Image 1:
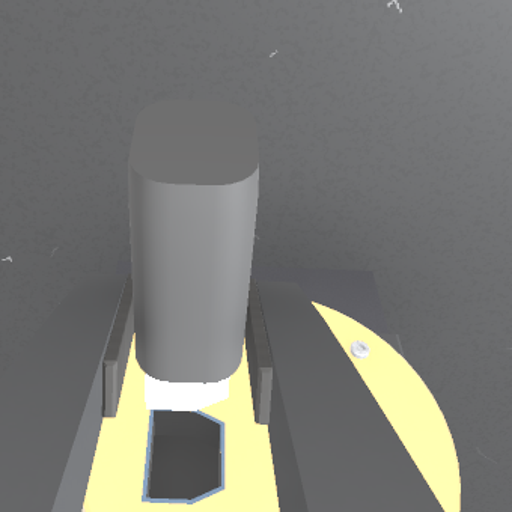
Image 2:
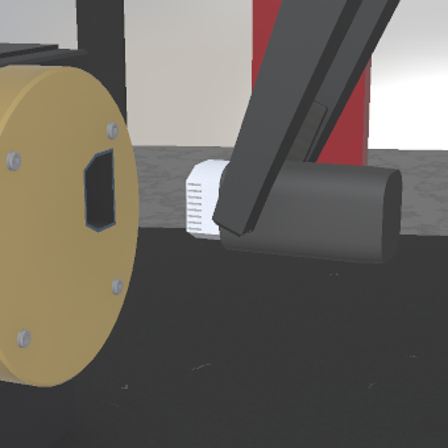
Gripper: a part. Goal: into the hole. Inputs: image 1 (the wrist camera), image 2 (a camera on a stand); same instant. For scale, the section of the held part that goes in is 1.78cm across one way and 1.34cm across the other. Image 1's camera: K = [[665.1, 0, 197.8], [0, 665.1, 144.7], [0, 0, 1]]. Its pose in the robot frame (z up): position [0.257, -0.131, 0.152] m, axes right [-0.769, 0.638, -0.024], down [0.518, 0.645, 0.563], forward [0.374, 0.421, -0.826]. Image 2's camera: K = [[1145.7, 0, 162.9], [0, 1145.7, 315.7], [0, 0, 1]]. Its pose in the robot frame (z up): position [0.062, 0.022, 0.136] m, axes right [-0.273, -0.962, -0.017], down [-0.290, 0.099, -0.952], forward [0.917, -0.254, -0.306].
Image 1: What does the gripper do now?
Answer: It's lined up and straight, so guide it straight in.
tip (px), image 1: (188, 365)
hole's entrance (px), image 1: (185, 452)
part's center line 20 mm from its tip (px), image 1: (191, 284)
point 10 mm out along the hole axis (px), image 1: (186, 422)
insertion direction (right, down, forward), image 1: [-0.03, 0.83, 0.56]
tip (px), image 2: (197, 200)
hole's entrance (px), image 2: (99, 192)
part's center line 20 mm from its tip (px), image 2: (275, 206)
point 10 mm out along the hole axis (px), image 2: (135, 195)
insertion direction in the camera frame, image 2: [-0.90, -0.12, 0.42]
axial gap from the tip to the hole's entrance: 26.8 mm
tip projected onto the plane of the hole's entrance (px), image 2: (99, 192)
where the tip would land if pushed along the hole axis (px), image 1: (185, 452)

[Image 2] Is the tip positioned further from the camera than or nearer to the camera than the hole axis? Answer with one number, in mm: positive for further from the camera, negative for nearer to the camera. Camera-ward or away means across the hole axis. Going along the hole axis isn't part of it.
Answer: 0.0
